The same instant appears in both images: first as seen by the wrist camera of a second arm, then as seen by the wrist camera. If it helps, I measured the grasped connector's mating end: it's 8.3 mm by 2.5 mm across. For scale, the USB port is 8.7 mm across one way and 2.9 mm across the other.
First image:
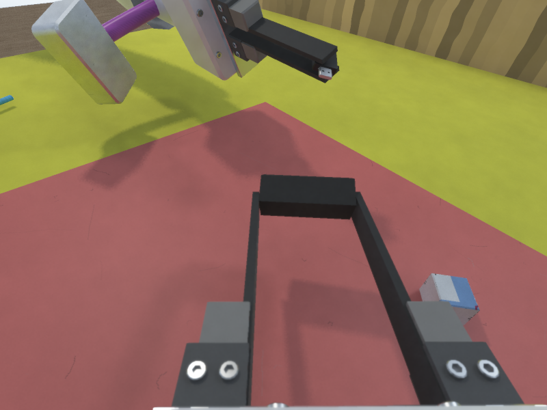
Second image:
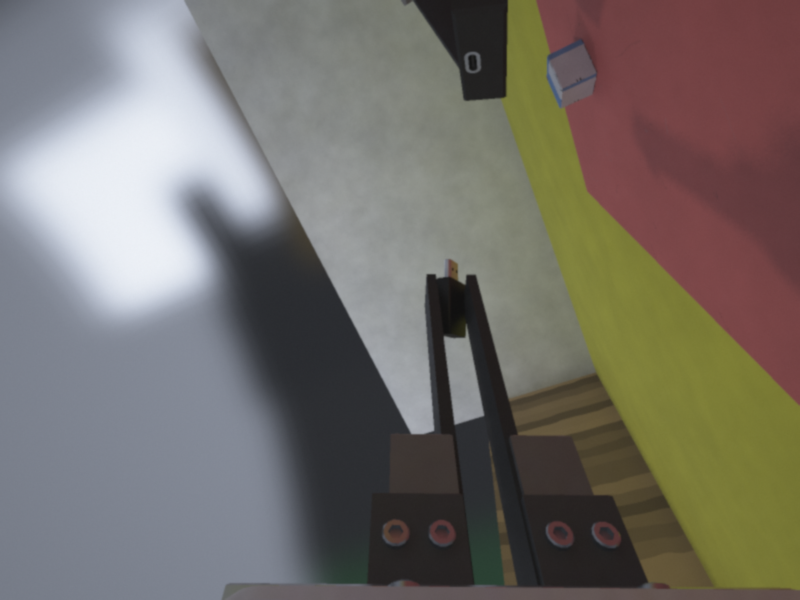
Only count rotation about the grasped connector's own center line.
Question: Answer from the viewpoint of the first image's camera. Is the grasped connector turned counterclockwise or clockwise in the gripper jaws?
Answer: clockwise

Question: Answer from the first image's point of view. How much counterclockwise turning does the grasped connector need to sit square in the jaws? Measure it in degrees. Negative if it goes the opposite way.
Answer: 29.2

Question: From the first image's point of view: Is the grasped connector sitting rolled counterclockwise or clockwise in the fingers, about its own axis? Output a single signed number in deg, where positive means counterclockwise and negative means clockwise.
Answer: -29.2

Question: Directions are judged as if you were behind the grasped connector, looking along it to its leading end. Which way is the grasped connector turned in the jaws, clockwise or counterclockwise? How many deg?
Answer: 29.2° counterclockwise
